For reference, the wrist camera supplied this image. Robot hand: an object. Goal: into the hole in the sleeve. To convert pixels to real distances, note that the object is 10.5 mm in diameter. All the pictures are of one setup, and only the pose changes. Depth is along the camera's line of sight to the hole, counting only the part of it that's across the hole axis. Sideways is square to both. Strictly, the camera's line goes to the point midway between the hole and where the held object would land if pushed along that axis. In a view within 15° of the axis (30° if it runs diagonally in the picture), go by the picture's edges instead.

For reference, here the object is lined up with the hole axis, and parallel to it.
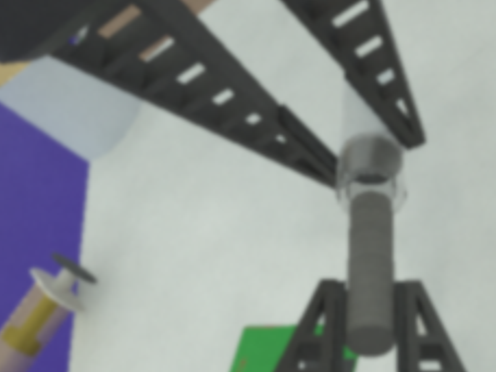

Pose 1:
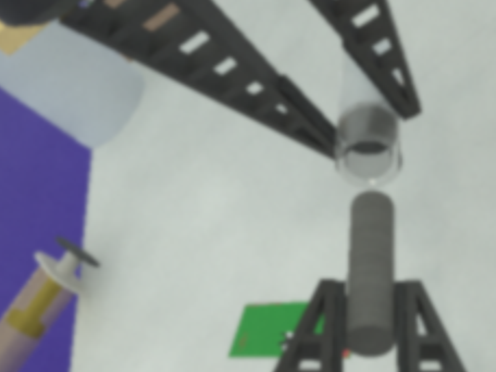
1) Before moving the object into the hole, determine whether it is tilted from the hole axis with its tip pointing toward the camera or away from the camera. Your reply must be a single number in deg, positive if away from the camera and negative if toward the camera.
0
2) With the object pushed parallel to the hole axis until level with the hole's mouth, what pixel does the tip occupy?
(372, 166)

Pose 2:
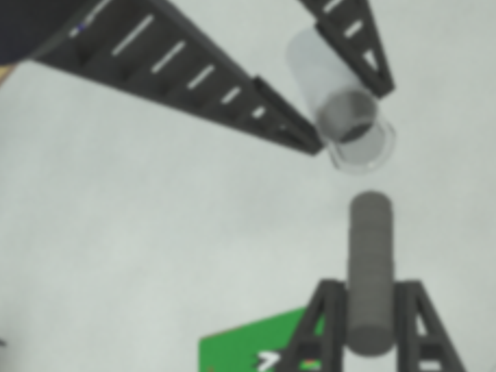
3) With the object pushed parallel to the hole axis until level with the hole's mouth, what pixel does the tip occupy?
(352, 171)

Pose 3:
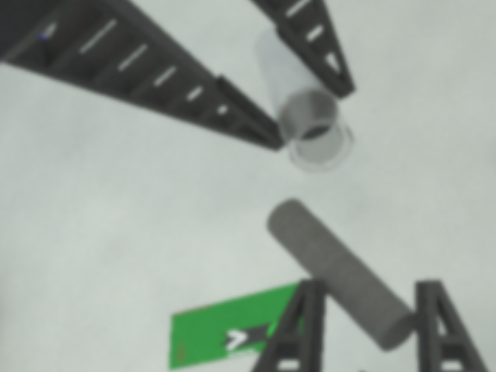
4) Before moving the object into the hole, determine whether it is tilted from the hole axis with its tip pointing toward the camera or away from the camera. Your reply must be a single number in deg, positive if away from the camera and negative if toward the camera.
-8
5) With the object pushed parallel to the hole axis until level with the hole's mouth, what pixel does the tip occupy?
(263, 152)

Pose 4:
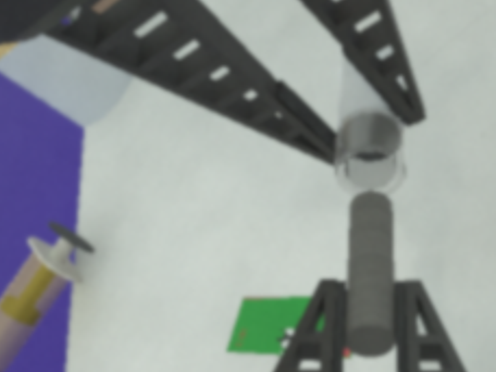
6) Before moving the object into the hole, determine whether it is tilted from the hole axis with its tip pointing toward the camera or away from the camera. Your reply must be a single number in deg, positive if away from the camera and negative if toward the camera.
+3
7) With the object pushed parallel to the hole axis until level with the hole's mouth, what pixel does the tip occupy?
(371, 187)

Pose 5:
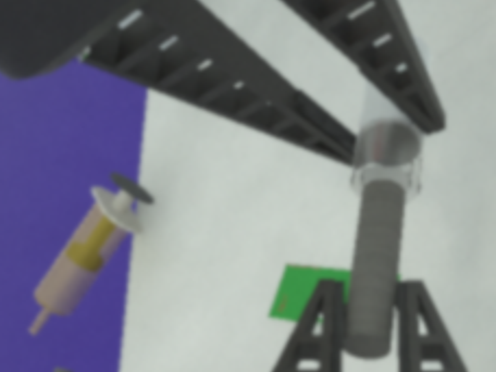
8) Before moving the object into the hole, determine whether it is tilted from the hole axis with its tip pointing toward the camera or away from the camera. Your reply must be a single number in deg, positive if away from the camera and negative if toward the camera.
0
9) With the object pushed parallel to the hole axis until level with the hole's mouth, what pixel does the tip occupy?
(386, 174)

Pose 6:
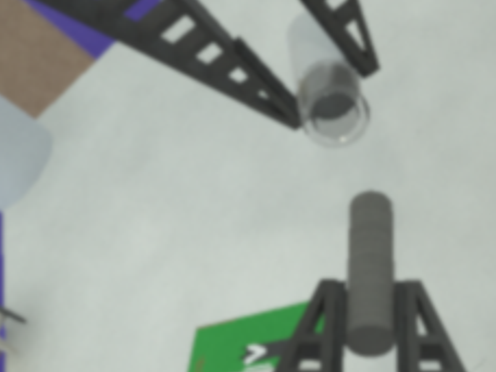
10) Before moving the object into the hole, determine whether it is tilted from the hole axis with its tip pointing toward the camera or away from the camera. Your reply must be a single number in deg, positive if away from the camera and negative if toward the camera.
-3
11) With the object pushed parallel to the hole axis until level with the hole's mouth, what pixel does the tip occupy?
(358, 163)

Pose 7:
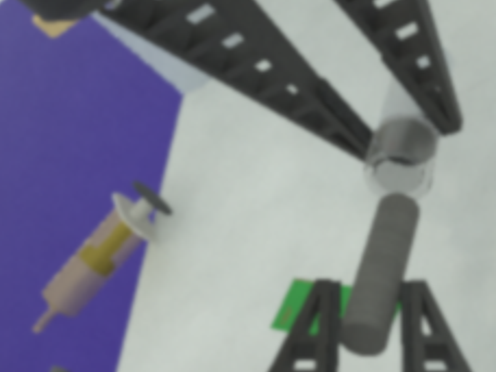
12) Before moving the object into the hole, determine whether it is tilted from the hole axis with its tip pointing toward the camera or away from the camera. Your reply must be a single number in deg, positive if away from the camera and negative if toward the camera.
+4
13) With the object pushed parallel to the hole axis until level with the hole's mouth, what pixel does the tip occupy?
(405, 182)
